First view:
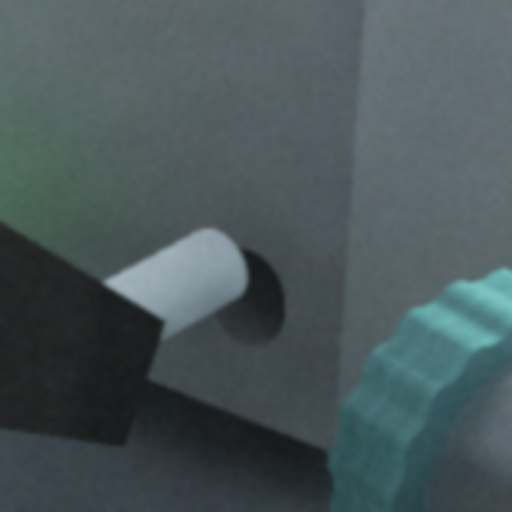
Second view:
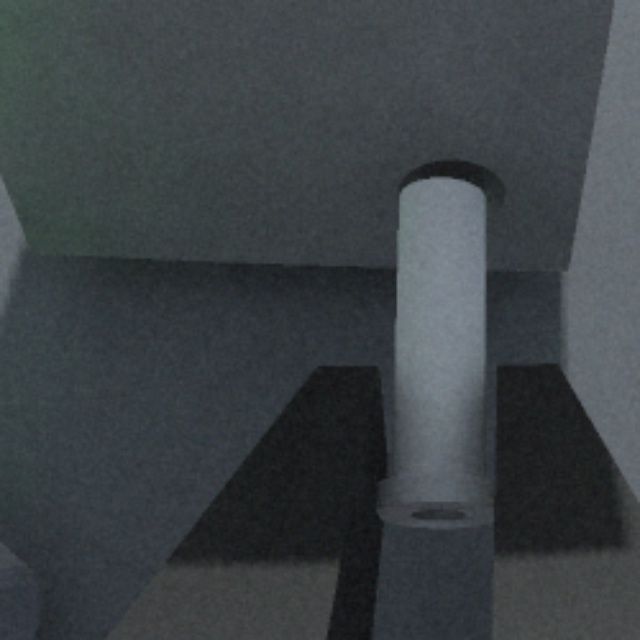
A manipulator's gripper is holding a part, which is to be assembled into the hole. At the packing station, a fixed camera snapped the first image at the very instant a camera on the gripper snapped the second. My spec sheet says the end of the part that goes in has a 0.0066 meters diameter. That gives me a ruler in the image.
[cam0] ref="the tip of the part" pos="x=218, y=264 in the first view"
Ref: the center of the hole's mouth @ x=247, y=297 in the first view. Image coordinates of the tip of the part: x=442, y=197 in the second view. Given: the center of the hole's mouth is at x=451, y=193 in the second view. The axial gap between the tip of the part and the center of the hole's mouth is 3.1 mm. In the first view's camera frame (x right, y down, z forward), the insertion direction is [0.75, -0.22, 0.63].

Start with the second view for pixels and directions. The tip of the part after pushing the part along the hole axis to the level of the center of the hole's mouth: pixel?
x=442, y=166

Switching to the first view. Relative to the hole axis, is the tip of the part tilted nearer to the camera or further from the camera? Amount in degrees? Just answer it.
5 deg nearer

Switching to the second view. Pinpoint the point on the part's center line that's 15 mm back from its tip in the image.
x=439, y=381

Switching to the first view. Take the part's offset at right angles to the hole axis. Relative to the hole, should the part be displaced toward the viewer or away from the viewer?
Away from the viewer

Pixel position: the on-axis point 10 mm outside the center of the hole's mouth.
x=166, y=323

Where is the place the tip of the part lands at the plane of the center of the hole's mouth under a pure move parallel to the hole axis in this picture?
x=242, y=257

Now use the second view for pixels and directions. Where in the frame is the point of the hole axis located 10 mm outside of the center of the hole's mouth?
x=450, y=297

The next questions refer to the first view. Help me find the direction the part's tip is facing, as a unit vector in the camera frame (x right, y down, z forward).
[0.73, -0.38, 0.56]

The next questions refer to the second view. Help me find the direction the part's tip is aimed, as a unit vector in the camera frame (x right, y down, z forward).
[-0.02, -0.86, 0.51]
